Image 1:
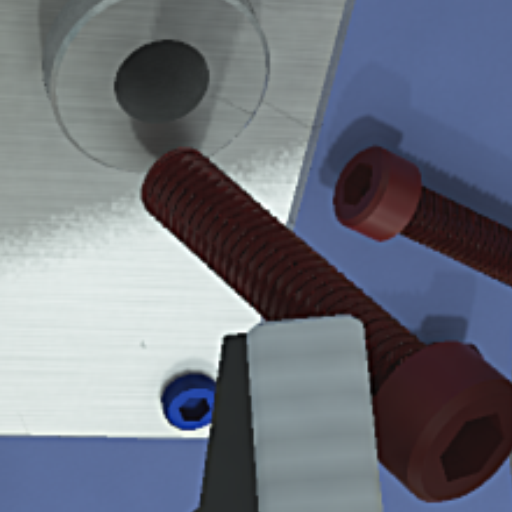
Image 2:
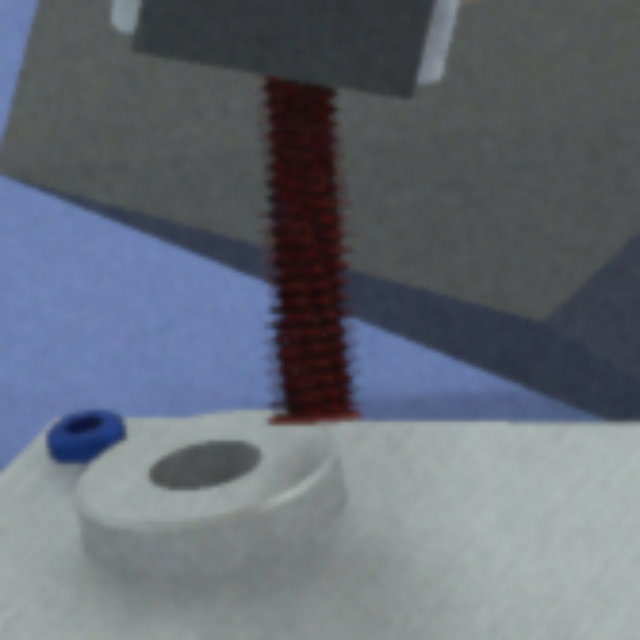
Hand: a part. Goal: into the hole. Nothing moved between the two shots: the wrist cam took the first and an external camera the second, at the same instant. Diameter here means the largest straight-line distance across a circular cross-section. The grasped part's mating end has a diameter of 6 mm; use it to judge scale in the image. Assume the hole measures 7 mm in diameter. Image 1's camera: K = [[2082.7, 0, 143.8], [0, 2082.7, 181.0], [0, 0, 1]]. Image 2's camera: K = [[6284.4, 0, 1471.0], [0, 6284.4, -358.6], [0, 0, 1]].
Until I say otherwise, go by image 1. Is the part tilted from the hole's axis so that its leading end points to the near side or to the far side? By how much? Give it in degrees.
Near side, 8°

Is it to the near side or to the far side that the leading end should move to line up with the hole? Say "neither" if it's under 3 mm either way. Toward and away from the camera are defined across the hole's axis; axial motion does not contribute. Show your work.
Image 1: leading end at (172,180), hole at (162,82)
Image 2: leading end at (315,422), hole at (205,465)
Let g be the gap along the axis, d the offset away from image 1's camera, and s the offset to the right in image 1
s ≈ -1.8 mm
In image 1 it looks 7.0 mm out along the axis: 0.55 g + 0.83 d + 0.01 s = 7.0
In image 2 it looks 1.2 mm out along the axis: 0.92 g + 0.4 s = 1.2
Solving: g = 2.1 mm, d = 7.1 mm
Final answer: Near side
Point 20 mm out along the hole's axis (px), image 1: (225,242)
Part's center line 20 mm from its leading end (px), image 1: (338,328)
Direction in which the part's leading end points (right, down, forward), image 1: [-0.54, -0.49, 0.68]
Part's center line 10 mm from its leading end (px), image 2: (307,258)
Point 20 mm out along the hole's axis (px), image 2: (150,166)
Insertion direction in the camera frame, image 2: [0.10, 0.94, 0.31]
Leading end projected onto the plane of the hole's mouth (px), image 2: (320,454)
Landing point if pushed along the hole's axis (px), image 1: (166,164)
